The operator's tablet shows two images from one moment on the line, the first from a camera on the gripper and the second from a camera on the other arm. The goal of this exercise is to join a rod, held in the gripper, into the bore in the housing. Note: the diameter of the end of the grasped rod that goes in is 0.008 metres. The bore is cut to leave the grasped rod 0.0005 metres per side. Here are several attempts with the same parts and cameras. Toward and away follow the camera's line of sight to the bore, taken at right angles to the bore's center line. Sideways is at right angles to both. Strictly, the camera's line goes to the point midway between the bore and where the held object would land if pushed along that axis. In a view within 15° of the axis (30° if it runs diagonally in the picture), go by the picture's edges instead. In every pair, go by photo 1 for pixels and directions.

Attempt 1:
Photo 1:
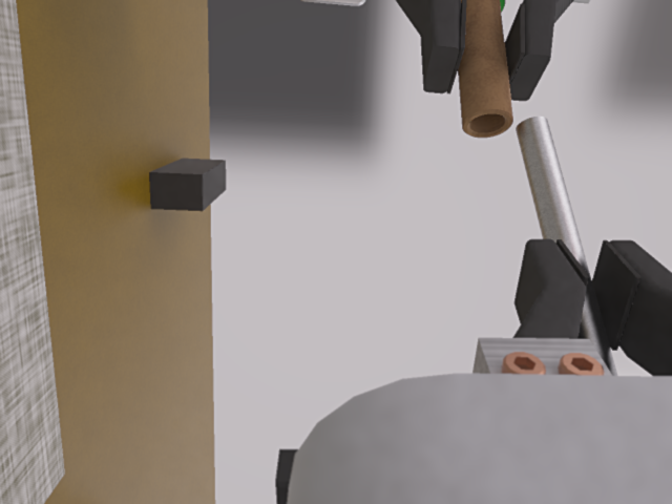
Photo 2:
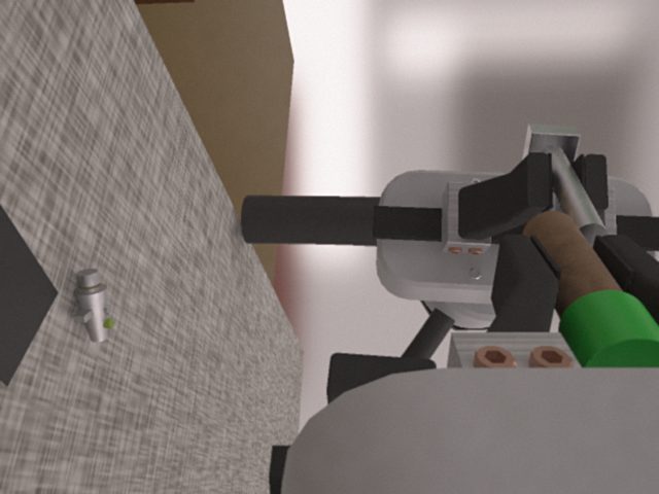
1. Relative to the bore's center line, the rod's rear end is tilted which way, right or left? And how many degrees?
Right, 6°
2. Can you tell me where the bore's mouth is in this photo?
(487, 125)
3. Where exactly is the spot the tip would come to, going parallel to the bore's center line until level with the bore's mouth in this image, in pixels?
(531, 123)
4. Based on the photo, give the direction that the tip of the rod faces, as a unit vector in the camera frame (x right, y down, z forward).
[-0.10, -0.93, 0.36]

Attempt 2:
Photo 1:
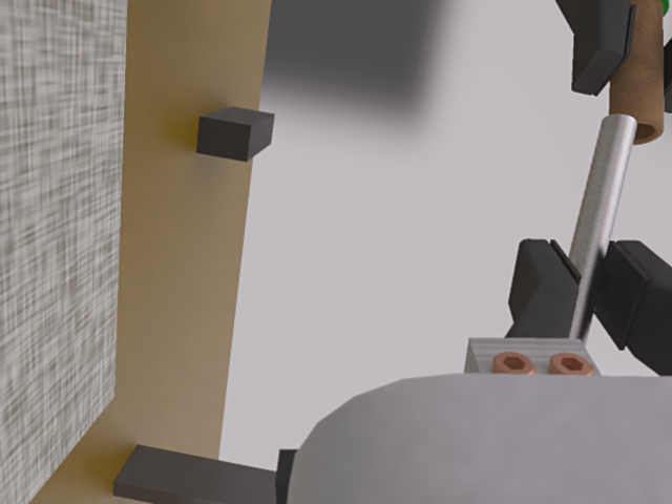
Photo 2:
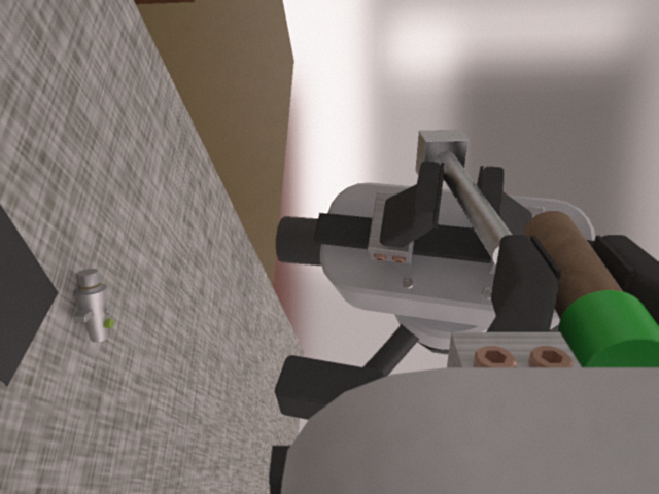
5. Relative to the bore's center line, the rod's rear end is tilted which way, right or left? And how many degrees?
Left, 10°
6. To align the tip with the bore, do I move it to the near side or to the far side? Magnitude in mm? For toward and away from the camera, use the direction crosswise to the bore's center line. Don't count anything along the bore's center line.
Far side, 11 mm
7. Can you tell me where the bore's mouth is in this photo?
(635, 133)
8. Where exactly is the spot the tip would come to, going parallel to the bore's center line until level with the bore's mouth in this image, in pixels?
(619, 111)
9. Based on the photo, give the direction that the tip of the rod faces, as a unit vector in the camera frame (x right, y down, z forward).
[0.33, -0.92, 0.23]

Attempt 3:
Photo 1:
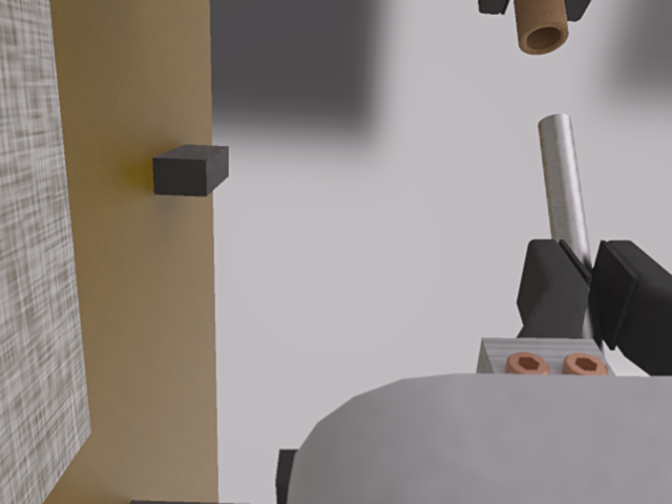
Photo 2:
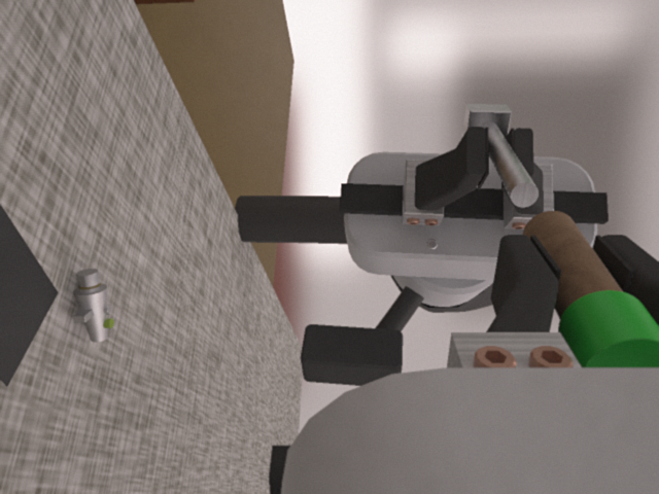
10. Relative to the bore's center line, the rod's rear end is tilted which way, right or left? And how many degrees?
0°
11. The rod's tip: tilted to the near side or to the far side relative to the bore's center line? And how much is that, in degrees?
0°
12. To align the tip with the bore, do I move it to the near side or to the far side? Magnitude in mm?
0 mm
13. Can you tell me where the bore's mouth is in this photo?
(543, 40)
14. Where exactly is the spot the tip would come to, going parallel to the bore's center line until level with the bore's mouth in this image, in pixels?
(543, 39)
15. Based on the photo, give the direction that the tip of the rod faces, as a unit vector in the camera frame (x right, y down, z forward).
[0.02, -0.94, 0.33]

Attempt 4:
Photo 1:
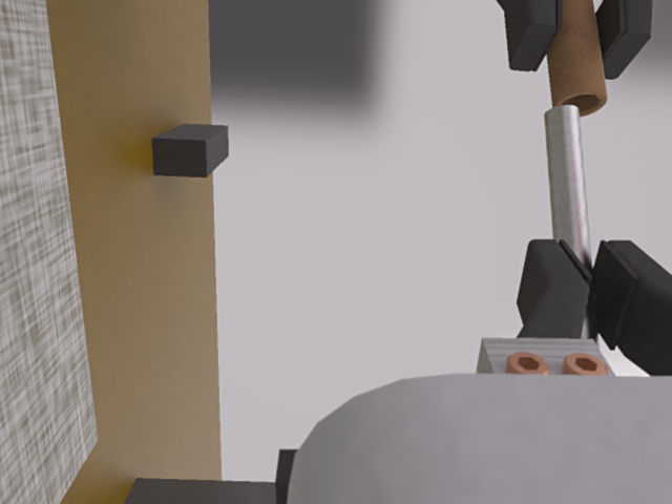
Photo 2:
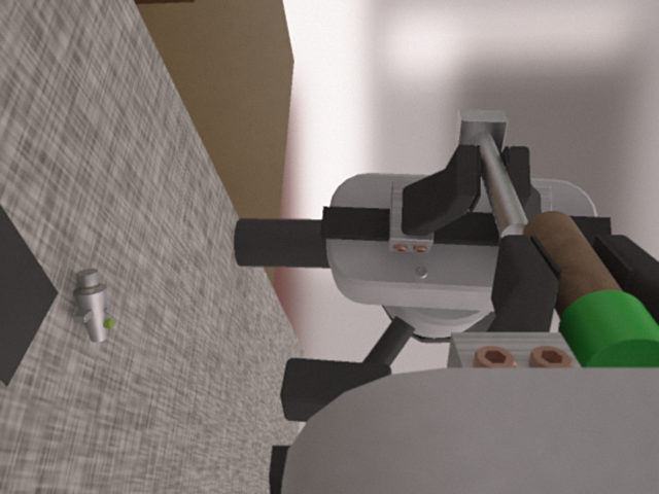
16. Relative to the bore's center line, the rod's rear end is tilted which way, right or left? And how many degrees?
Left, 2°
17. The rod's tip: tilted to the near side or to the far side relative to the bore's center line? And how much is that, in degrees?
Near side, 4°
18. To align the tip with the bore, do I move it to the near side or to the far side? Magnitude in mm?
Far side, 6 mm
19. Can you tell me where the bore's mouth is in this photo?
(579, 105)
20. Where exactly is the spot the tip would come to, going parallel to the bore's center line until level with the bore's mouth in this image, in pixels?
(559, 97)
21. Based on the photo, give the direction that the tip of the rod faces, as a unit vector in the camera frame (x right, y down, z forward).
[0.02, -0.98, 0.22]
